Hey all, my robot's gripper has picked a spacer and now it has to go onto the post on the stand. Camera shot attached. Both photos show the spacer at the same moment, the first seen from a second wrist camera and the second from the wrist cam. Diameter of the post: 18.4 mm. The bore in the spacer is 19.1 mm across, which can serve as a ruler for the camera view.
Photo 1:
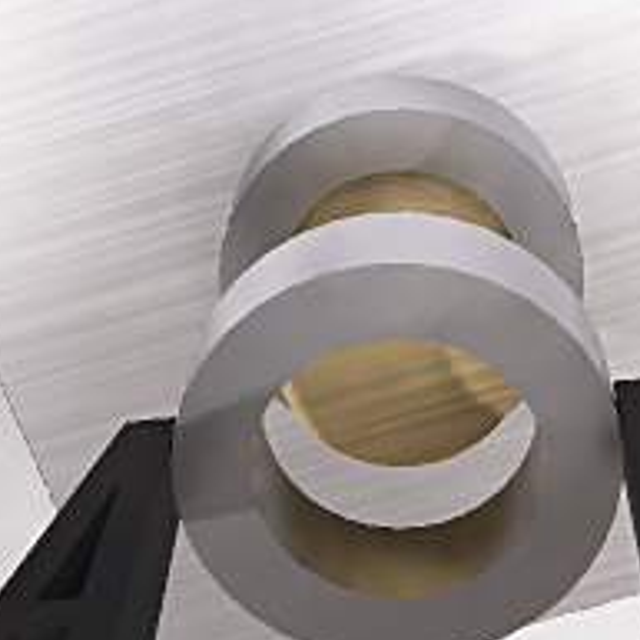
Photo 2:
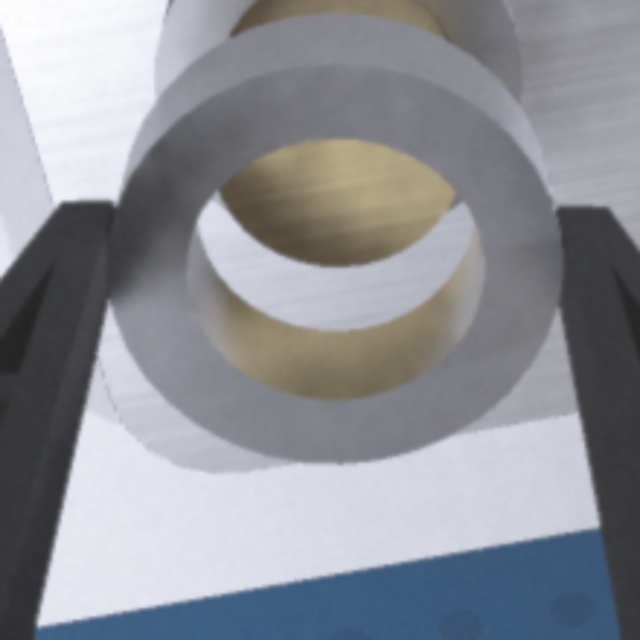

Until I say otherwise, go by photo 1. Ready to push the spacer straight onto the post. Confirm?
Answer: Yes. It's lined up and straight, so guide it straight on.
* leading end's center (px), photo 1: [400, 408]
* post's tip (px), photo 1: [401, 356]
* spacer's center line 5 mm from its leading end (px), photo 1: [399, 443]
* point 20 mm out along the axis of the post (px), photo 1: [399, 496]
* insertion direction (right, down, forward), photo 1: [-0.05, -0.37, 0.93]
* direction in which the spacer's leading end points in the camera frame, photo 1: [-0.04, -0.37, 0.93]
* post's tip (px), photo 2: [337, 156]
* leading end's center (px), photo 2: [336, 209]
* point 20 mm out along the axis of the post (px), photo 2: [335, 297]
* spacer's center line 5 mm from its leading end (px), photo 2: [336, 245]
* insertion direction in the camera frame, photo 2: [-0.05, -0.37, 0.93]
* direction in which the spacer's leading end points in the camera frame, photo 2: [-0.05, -0.37, 0.93]
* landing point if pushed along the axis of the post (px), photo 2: [337, 157]
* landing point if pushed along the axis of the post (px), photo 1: [401, 355]
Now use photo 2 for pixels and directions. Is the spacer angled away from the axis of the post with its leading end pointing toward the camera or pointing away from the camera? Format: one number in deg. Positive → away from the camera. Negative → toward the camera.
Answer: 0.0
